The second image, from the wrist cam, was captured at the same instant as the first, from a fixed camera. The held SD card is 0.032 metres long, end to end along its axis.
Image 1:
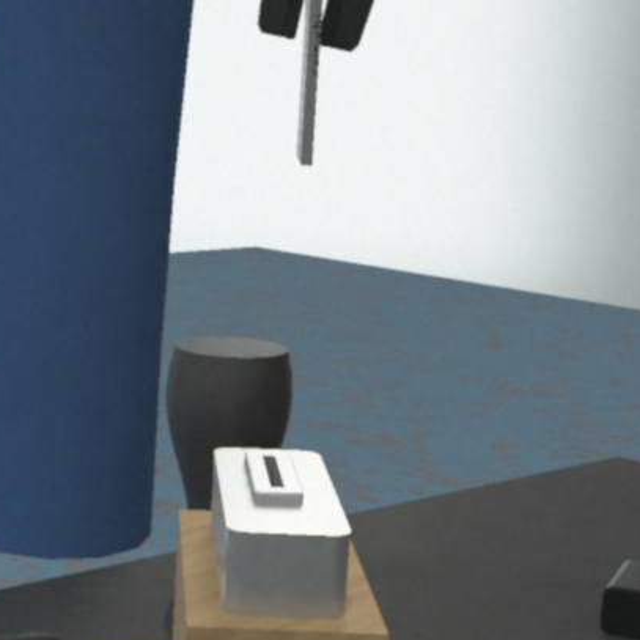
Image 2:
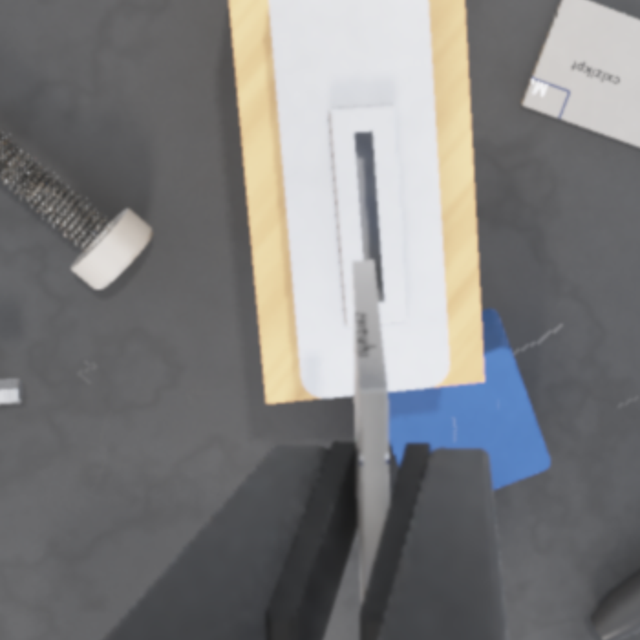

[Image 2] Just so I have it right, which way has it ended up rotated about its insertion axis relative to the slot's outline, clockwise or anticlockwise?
Clockwise

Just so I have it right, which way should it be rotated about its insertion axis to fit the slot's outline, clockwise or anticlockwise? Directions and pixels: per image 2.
Anticlockwise

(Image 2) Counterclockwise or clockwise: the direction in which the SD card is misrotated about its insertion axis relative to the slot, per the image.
clockwise

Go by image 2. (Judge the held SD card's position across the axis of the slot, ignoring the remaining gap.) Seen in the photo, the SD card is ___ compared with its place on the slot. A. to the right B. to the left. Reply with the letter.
B

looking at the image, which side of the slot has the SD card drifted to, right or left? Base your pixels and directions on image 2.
left

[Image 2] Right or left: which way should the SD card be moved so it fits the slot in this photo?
right
